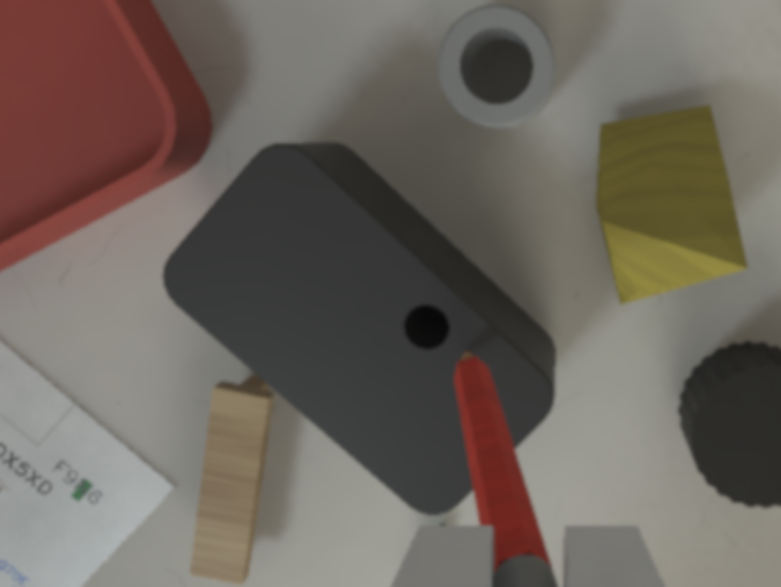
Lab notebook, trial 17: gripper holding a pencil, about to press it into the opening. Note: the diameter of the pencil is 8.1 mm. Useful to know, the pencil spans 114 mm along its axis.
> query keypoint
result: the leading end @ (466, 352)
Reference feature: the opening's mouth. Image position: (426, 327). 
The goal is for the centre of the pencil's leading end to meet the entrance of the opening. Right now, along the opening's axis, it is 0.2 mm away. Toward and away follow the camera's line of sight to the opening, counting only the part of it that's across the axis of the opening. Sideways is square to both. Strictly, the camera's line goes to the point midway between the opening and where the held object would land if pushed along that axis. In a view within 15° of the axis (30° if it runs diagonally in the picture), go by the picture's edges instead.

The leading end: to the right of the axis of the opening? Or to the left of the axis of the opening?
Right
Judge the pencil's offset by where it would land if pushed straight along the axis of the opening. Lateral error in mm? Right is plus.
11 mm
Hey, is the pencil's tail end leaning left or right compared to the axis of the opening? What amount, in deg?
Right, 10°
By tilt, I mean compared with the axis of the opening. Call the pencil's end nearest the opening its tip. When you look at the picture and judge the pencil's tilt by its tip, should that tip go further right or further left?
The tip should go further right.
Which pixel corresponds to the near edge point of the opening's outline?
(437, 307)
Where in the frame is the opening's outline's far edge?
(415, 346)
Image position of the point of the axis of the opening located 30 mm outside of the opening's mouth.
(403, 359)
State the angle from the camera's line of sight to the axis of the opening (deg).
16°
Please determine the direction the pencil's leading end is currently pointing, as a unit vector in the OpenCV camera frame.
[-0.16, -0.26, 0.95]
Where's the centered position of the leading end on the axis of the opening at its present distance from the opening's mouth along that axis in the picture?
(426, 327)
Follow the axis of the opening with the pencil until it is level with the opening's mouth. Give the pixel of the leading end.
(466, 352)
